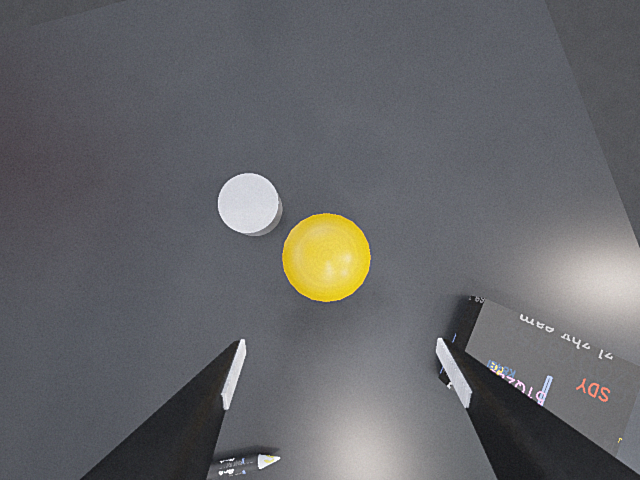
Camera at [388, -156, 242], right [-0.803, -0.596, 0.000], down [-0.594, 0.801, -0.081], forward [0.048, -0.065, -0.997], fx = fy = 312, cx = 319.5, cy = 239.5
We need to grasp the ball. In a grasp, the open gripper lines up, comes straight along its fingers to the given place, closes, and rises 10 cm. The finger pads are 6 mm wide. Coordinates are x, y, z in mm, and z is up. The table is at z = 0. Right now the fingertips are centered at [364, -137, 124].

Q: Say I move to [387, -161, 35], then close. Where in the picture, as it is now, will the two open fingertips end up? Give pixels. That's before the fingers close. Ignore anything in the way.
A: [272, 260] and [379, 259]

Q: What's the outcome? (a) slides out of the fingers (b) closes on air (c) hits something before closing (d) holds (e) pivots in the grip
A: d

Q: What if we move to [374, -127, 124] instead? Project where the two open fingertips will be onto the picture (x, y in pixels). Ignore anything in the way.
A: [208, 349] and [399, 348]

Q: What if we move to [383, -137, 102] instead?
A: [222, 306] and [382, 305]
